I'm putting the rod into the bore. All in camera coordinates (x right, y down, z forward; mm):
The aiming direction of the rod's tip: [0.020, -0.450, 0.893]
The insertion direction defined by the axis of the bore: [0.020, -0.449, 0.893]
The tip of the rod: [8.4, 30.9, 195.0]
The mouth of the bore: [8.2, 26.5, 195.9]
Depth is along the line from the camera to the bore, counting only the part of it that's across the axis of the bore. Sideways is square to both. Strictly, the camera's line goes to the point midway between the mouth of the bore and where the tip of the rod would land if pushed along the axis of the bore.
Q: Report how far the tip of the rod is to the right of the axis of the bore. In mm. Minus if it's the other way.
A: 0.1
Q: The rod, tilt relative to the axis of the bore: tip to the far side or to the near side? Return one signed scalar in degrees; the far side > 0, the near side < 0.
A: 0
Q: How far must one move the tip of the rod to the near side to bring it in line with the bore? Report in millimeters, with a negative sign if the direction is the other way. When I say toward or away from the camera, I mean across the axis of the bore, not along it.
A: 3.5
